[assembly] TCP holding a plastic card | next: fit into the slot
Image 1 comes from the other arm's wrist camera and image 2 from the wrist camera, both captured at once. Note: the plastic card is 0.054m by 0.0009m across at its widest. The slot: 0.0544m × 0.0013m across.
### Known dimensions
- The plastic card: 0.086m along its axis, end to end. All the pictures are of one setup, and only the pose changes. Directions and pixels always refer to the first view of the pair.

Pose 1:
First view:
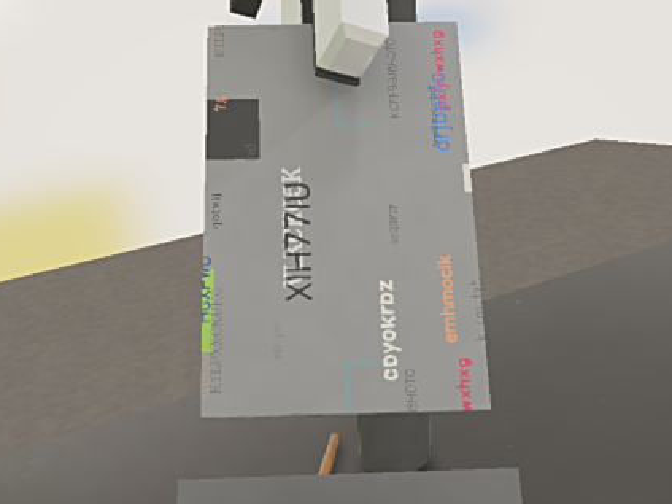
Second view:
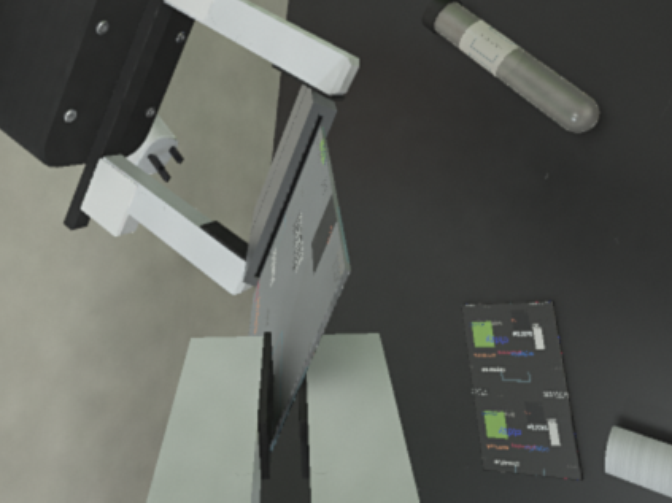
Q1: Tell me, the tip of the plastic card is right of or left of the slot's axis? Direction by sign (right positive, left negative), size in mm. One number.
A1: 0

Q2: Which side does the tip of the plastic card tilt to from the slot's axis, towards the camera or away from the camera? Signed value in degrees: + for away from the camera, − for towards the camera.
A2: -0.1

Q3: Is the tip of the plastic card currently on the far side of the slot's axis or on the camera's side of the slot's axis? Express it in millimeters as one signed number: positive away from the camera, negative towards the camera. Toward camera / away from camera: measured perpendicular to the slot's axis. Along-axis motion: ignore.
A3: 0

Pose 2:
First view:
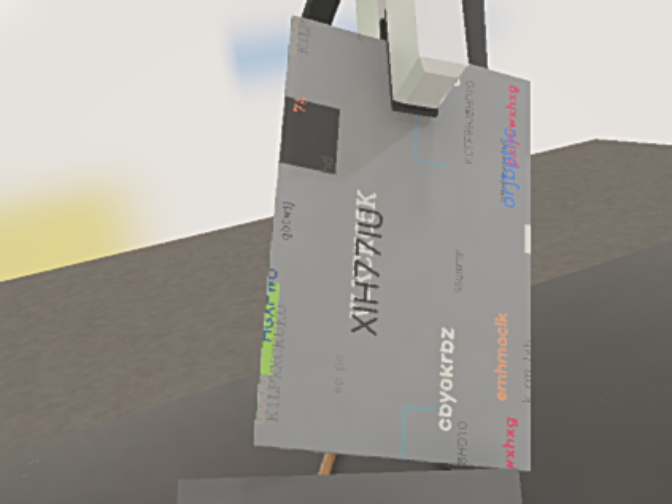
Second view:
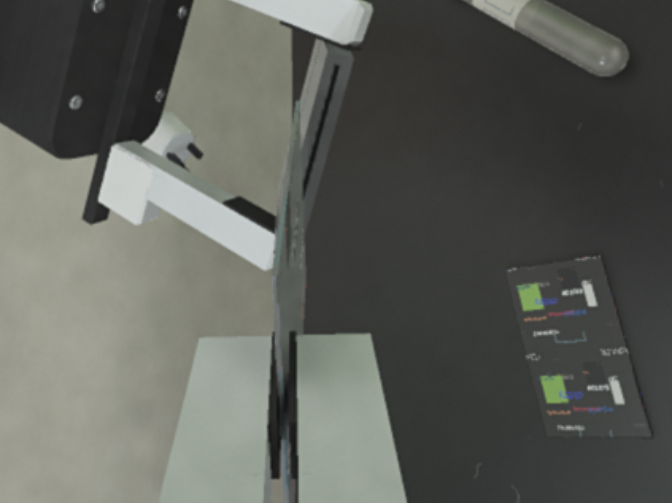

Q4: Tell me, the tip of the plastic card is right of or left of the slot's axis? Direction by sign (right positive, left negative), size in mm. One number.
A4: +9

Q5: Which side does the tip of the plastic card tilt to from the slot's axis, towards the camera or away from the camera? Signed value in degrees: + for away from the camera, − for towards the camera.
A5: +0.9

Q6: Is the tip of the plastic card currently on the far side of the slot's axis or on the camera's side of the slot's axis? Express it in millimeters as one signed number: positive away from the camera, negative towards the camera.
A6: 0
